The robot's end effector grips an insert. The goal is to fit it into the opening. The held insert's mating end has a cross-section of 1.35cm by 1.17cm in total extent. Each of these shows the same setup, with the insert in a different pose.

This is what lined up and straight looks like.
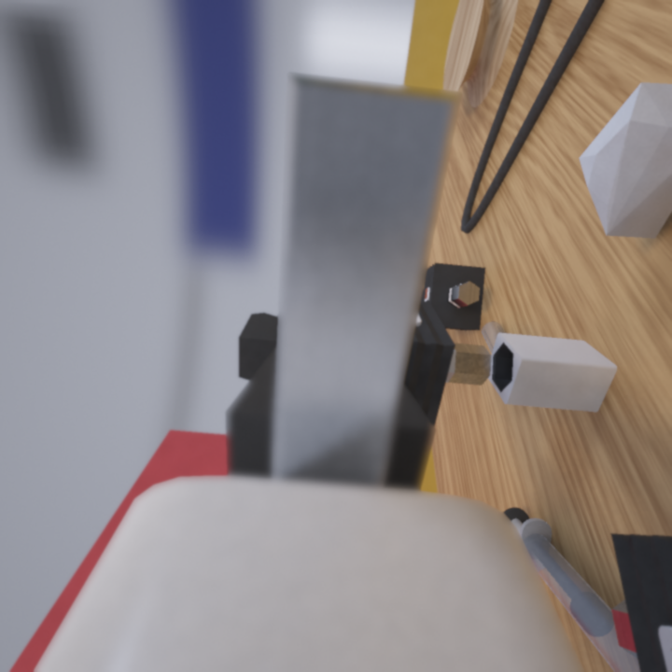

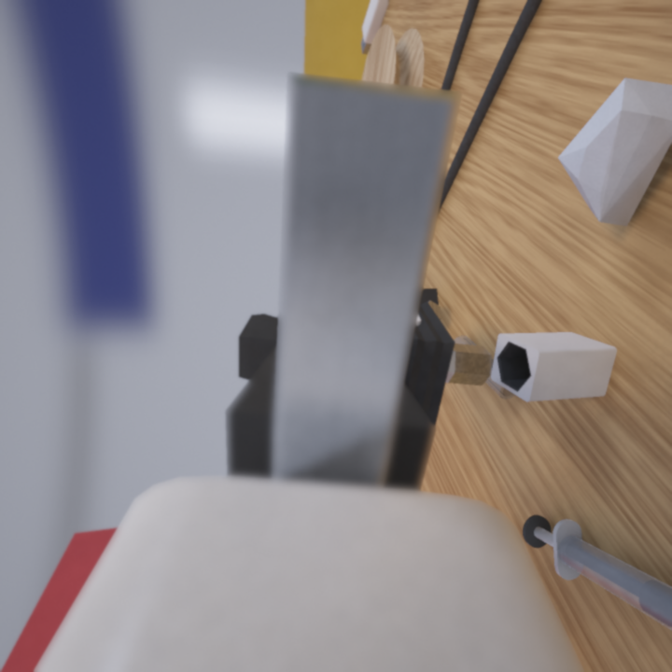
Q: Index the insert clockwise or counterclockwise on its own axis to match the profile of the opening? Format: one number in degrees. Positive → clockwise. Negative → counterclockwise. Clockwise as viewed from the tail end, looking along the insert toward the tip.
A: -7.0
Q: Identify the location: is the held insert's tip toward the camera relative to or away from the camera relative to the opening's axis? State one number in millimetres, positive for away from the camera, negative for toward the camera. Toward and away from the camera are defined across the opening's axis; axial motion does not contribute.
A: 3

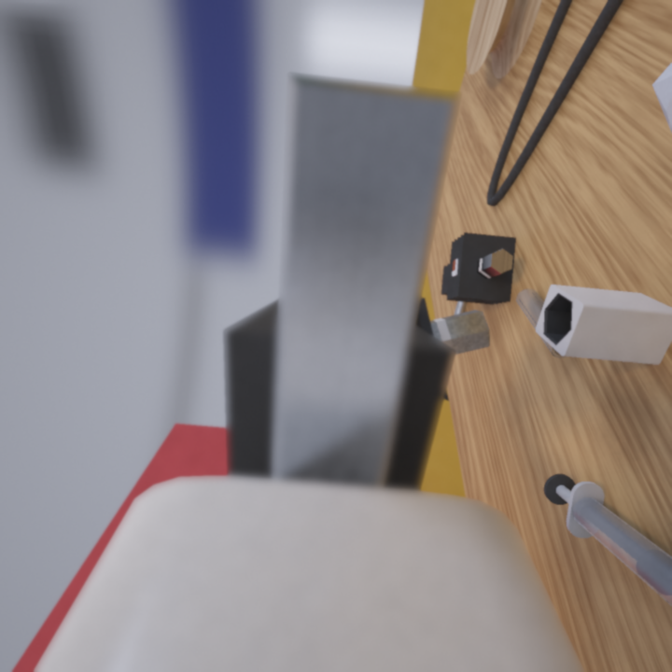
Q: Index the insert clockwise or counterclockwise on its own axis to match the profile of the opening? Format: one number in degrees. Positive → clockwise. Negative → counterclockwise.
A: 18.3
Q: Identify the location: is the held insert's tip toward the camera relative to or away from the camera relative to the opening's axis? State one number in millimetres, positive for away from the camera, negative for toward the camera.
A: 1

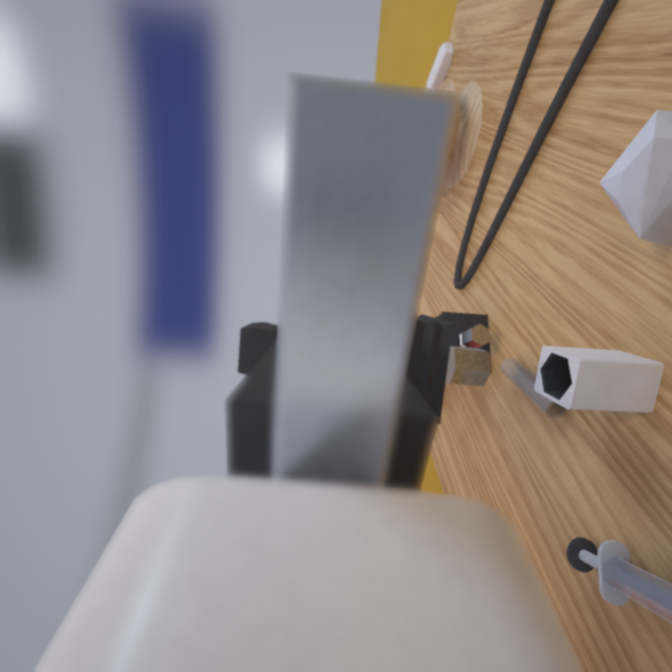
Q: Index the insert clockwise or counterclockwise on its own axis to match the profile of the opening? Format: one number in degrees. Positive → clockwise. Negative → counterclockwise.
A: 4.0
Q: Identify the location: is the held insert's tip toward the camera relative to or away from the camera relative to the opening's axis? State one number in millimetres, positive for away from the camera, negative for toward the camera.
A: -1

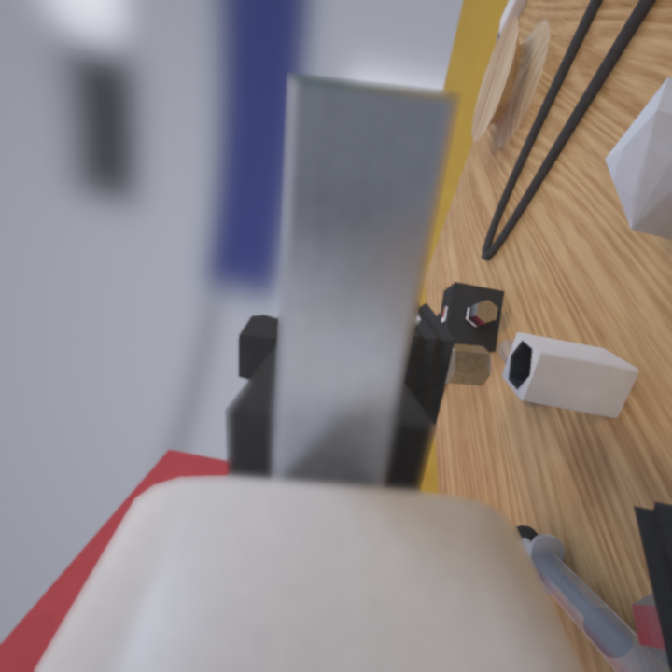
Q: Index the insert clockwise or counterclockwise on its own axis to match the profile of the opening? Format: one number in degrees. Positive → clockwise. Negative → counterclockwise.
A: -1.6
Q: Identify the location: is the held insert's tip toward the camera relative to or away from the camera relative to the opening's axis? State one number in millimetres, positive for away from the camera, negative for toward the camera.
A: 1

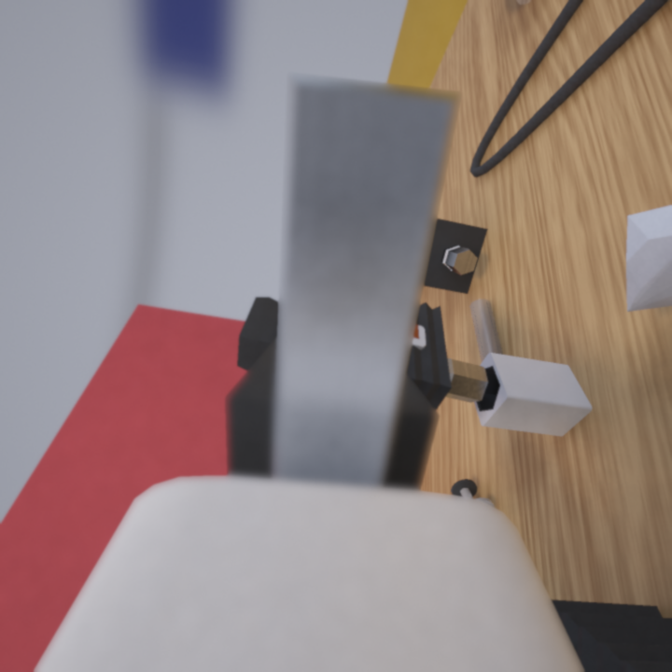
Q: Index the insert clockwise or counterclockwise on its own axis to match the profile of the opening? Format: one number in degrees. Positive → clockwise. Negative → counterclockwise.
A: -0.1
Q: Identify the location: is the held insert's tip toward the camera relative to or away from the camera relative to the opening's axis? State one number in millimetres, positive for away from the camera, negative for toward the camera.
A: -1

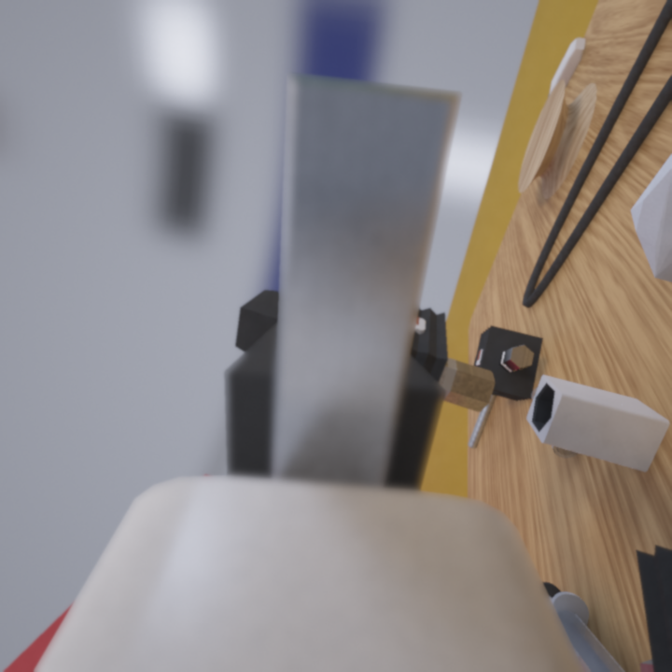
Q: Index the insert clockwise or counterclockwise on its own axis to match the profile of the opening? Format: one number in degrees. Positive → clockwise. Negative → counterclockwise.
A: -10.9
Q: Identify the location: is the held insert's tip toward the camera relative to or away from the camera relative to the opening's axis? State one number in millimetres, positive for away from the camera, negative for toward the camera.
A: -11

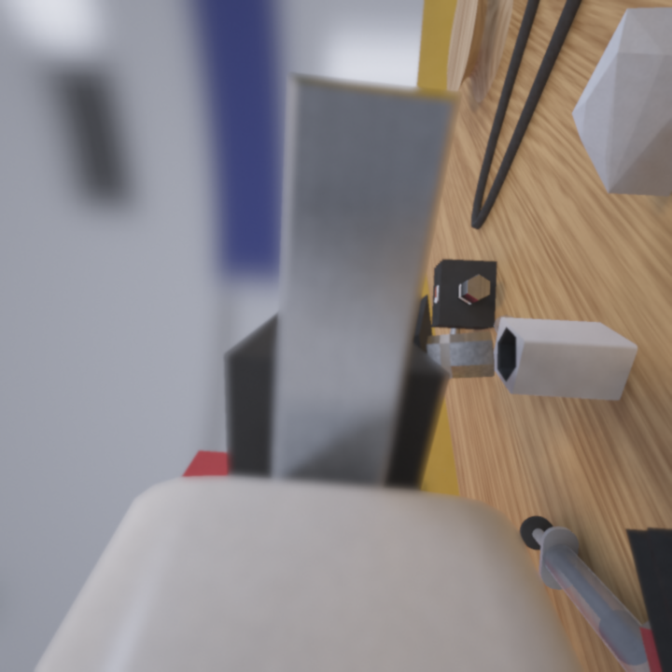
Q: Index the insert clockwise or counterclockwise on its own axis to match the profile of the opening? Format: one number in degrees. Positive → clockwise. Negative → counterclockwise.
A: 0.3
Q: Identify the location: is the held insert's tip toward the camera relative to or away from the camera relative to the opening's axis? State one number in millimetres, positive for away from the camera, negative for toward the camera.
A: -5
